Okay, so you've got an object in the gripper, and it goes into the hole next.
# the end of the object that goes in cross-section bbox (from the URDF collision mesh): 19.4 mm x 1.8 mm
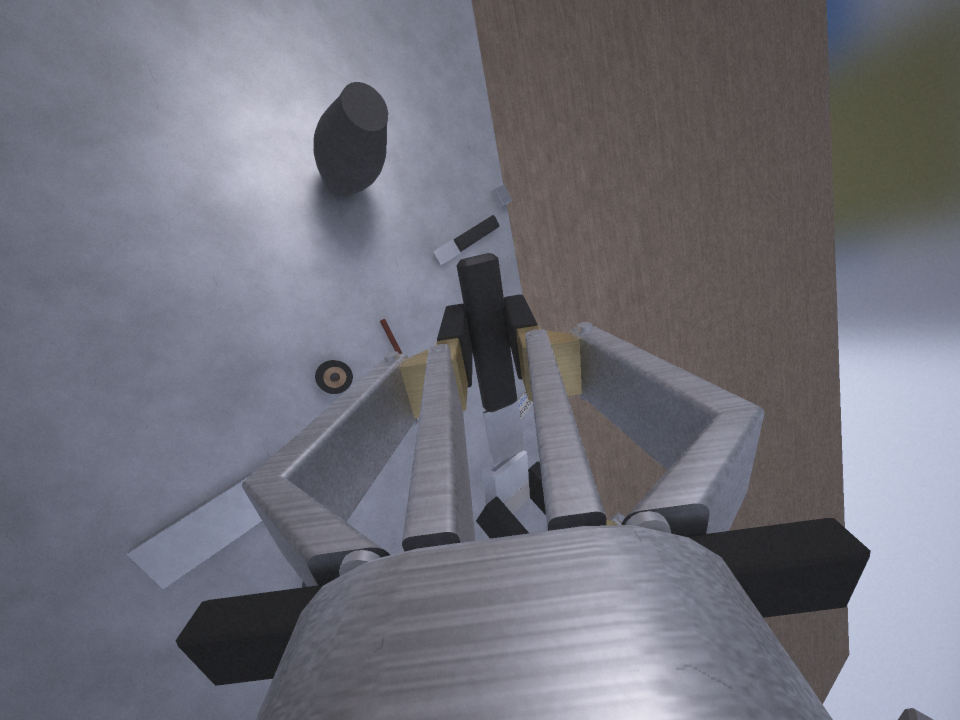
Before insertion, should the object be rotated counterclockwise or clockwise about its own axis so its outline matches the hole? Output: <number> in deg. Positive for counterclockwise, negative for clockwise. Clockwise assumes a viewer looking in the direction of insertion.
20
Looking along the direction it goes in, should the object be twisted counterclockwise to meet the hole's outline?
Yes.
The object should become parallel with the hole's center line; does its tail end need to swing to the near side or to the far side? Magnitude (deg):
3° to the far side
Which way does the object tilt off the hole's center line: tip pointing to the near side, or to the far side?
Far side
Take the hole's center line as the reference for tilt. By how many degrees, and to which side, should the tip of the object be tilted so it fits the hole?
3° to the left
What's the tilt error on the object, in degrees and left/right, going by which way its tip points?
3° right
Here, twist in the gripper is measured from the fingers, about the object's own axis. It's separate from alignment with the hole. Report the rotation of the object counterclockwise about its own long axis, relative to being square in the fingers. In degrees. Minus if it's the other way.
25
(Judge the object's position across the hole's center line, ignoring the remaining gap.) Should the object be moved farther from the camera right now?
Yes
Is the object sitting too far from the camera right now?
No
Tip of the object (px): (508, 457)
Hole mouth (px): (505, 460)
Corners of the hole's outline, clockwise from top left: (490, 469), (514, 451), (518, 452), (494, 471)
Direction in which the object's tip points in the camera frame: [0.15, 0.89, 0.43]
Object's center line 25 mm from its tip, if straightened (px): (505, 417)
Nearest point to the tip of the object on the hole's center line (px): (503, 448)
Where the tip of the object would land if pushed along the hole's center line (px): (509, 469)
